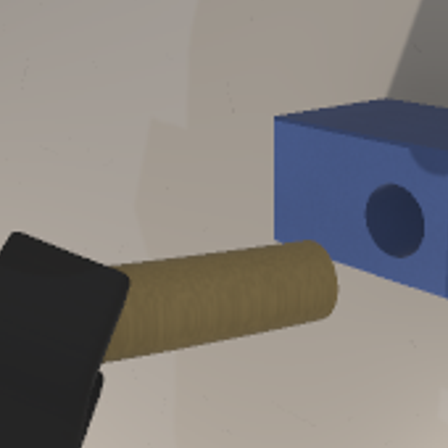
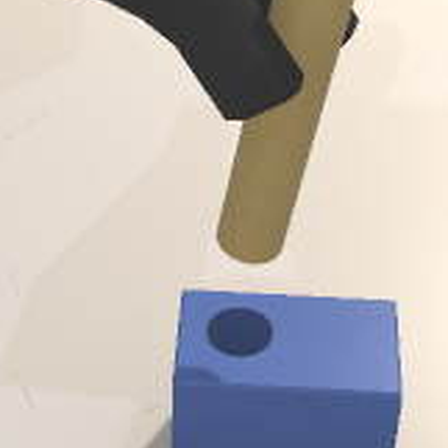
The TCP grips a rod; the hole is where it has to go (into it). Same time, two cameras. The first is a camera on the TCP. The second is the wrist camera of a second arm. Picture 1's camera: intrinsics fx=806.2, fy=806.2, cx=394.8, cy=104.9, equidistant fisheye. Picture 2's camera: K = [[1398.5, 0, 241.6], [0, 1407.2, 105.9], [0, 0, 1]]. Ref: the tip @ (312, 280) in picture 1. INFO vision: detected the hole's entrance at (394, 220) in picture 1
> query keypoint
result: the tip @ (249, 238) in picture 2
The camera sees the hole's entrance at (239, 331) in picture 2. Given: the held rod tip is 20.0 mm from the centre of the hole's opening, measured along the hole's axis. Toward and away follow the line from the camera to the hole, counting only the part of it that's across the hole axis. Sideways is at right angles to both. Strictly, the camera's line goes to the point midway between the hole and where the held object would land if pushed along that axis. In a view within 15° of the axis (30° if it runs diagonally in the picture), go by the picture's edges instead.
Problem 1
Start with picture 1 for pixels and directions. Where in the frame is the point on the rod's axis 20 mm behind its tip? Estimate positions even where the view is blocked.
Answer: (208, 298)
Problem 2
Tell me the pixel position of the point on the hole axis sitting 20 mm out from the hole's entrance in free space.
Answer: (317, 247)
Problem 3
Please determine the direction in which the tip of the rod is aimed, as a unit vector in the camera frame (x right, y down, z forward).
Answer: [0.73, -0.01, 0.68]
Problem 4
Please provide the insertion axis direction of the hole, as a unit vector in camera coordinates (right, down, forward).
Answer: [0.63, -0.11, 0.77]
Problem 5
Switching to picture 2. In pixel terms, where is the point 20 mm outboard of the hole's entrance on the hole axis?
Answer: (243, 259)
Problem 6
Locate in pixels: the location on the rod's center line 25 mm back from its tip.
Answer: (273, 149)
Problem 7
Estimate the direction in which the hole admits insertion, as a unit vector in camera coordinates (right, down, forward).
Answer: [-0.03, 0.80, 0.60]
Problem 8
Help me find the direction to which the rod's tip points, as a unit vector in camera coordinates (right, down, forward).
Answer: [-0.18, 0.74, 0.65]
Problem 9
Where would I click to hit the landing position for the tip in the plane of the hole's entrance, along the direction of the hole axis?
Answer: (246, 310)
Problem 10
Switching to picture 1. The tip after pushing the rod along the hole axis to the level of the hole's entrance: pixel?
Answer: (388, 251)
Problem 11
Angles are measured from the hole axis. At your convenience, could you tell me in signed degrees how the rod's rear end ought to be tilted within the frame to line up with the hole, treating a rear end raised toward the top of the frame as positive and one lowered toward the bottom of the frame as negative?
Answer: -8°
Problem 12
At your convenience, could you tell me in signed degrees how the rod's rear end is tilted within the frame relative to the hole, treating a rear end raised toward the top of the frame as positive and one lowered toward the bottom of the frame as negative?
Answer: +8°
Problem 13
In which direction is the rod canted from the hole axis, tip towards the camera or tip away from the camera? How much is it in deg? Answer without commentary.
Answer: 5 degrees towards
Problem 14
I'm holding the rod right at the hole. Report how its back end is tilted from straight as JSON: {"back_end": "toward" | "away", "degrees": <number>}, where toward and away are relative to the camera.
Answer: {"back_end": "away", "degrees": 5}
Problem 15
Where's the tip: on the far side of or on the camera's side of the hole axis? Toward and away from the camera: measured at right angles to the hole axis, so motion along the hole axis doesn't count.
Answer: far side
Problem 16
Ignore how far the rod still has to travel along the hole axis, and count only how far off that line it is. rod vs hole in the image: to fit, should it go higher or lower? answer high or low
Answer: high
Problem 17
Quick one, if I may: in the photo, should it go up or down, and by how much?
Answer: Up, 5 mm
